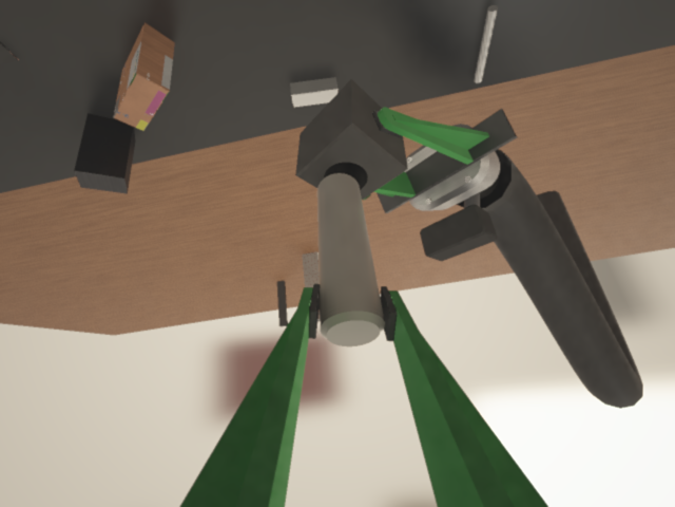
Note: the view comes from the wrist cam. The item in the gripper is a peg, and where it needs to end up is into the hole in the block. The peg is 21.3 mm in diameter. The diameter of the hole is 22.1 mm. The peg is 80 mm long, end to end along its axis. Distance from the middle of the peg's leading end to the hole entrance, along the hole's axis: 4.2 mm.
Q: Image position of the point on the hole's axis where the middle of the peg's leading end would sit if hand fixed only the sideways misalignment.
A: [345, 185]
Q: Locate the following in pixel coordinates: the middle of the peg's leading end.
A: [338, 189]
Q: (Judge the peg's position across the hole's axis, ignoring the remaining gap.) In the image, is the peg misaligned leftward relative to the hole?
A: Yes
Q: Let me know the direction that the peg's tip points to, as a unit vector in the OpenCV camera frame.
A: [-0.06, -0.73, 0.68]
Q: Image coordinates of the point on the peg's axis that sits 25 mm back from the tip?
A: [341, 222]
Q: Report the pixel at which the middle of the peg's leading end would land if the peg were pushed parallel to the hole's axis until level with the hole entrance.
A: [338, 183]
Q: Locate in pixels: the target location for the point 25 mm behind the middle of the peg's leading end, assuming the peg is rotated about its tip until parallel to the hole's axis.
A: [337, 230]
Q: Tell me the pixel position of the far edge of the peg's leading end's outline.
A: [338, 203]
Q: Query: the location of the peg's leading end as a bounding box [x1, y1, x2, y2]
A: [321, 174, 355, 203]
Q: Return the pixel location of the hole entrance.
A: [345, 178]
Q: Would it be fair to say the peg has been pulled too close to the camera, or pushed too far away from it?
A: pushed
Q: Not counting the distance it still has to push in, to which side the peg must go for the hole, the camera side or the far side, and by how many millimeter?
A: To the camera side, 3.2 mm.
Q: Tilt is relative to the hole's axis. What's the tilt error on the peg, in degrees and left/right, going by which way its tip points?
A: 4° left
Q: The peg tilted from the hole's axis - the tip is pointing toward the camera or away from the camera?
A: away
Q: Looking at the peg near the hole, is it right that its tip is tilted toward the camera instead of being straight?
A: No
